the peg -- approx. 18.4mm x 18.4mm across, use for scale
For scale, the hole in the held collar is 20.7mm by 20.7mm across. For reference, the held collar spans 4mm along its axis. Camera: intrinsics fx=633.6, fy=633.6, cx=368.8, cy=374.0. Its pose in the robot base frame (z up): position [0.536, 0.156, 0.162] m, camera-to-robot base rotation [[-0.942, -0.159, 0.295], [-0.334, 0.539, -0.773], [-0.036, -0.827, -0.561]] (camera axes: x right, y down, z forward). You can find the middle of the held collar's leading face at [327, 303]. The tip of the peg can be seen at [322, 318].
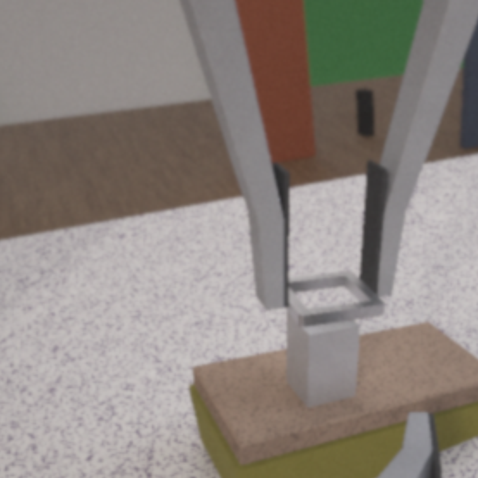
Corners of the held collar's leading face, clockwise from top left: [271, 291], [350, 281], [385, 315], [299, 328]
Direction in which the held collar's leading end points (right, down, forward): [-0.06, 0.85, 0.52]
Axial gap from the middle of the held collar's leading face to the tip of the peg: 9.3 mm
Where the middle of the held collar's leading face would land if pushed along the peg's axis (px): [326, 329]
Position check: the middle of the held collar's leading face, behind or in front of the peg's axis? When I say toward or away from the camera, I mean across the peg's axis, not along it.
In front
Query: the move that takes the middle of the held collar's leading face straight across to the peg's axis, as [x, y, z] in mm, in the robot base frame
[4.0, -6.9, -0.3]
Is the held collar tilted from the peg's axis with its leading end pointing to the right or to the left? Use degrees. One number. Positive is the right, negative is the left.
1
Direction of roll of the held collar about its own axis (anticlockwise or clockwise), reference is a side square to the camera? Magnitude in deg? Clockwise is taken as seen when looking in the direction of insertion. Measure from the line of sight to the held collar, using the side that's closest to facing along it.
Anticlockwise, 22°
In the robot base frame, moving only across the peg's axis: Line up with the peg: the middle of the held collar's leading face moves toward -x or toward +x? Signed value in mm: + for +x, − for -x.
4.0
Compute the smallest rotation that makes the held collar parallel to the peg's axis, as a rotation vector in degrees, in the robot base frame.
[0, 0, 0]
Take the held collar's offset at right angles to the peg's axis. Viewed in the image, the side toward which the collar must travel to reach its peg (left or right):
Left
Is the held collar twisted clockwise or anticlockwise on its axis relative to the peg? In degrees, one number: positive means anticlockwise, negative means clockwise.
-4
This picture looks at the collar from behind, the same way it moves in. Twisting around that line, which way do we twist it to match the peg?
Counterclockwise.
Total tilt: 1°
